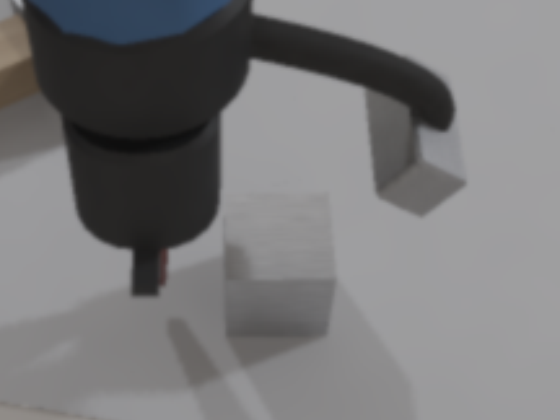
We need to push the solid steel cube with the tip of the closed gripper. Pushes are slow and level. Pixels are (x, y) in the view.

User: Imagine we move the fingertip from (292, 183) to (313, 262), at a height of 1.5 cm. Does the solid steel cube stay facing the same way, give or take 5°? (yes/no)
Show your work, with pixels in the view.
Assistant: In the view, it goes mostly down.
The center of mass is at (276, 265). Projected to the push's height, it's at (275, 273).
The push's line passes right of the center of mass.
Pushing down, right of the center of mass, turns it clockwise.
Answer: no
